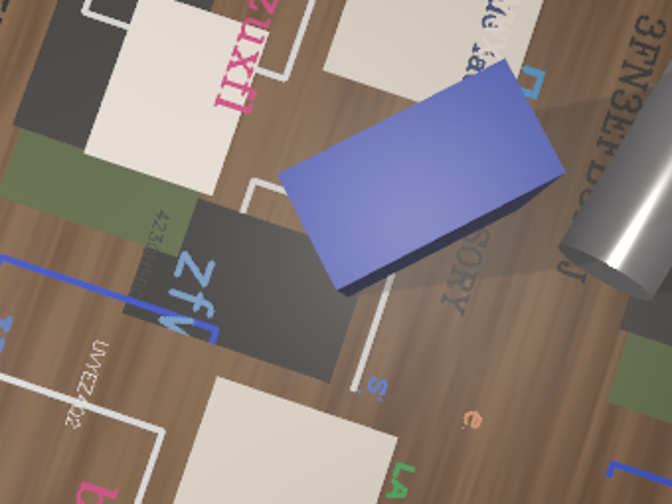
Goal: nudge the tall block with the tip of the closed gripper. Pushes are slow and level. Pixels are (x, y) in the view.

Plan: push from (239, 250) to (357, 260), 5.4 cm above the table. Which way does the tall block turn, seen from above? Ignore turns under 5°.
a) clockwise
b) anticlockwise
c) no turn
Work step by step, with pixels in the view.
In the view, it goes mostly right.
The center of mass is at (415, 194). Projected to the push's height, it's at (418, 184).
The push's line passes below the center of mass.
Pushing right, below the center of mass, turns it counterclockwise.
Answer: b
